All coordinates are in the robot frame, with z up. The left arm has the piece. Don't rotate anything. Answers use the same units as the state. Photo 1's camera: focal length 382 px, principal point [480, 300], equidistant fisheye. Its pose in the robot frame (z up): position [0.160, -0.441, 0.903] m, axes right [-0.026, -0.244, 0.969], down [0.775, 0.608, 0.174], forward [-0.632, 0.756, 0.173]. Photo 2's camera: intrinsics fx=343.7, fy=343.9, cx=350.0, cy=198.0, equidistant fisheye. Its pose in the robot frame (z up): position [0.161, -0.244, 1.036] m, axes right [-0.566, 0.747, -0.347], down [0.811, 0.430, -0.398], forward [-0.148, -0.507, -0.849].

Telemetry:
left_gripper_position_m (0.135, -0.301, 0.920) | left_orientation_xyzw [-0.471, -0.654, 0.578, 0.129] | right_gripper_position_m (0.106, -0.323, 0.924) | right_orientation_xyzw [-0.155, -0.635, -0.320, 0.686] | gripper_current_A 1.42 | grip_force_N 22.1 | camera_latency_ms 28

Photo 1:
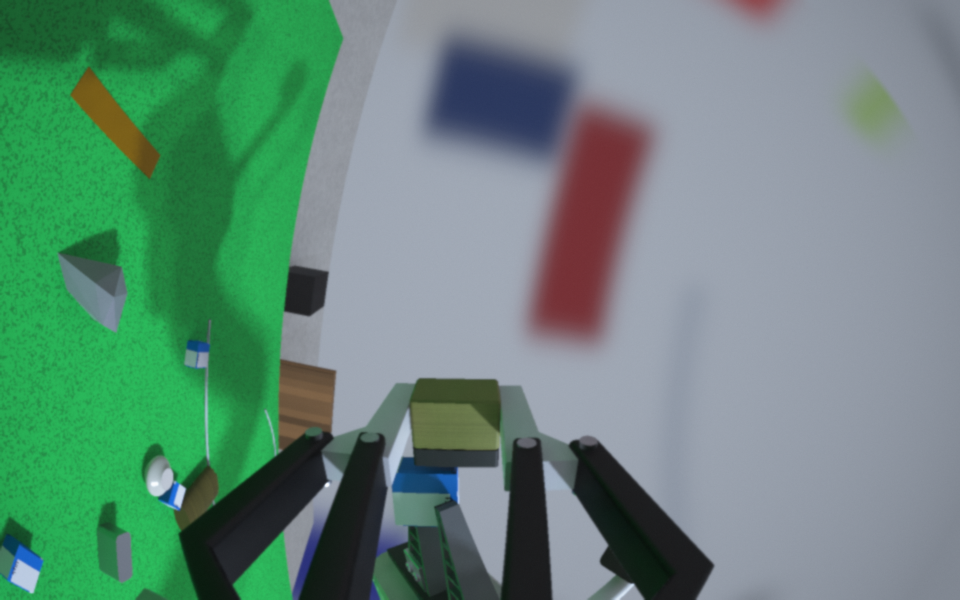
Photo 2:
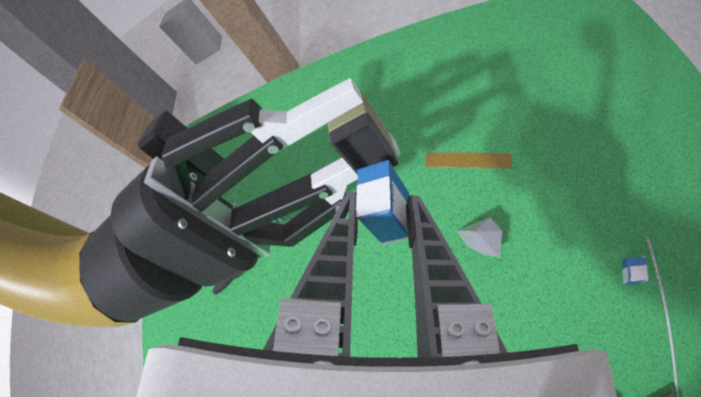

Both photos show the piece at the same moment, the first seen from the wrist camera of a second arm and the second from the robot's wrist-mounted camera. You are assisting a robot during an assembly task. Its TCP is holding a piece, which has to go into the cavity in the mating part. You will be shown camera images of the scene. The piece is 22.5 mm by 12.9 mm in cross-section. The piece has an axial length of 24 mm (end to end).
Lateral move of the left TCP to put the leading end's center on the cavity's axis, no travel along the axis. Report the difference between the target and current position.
(0.001, -0.003, 0.011)
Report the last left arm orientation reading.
[-0.471, -0.654, 0.578, 0.129]
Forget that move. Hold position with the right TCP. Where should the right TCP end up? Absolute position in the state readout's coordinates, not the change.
(0.106, -0.323, 0.924)
